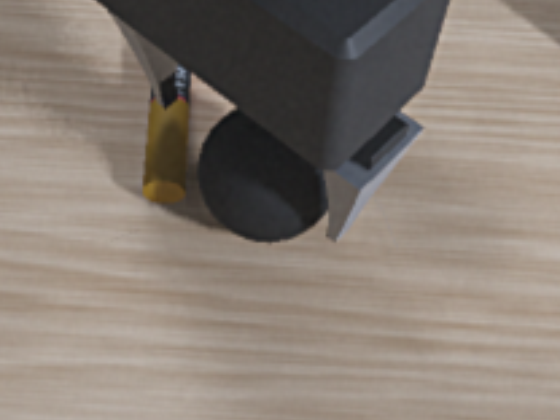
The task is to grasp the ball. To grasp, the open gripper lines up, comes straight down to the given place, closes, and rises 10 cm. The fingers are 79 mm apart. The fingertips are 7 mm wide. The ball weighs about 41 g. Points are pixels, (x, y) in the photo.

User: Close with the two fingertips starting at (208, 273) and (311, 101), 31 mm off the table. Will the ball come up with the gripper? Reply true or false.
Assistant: true
